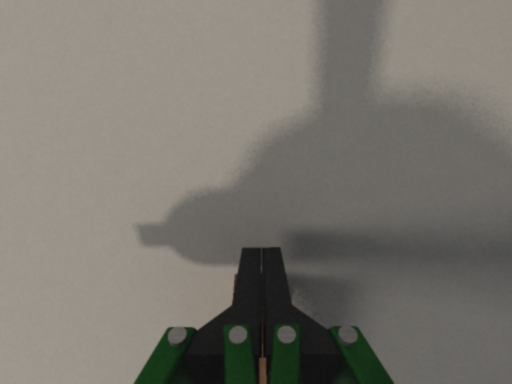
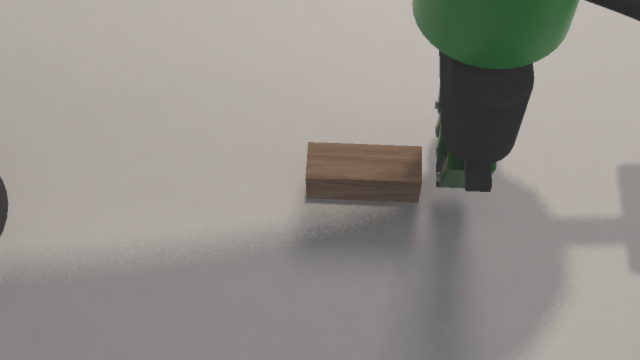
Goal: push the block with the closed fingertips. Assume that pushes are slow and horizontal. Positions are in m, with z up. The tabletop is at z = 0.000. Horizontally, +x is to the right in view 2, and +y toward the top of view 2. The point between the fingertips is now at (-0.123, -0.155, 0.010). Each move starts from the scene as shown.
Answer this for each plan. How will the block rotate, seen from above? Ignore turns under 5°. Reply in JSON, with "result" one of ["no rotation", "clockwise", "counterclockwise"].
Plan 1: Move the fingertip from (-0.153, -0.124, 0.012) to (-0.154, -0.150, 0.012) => {"result": "clockwise"}
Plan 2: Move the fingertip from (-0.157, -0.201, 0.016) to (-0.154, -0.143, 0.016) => {"result": "counterclockwise"}
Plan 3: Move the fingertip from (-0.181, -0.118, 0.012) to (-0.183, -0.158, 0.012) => {"result": "counterclockwise"}
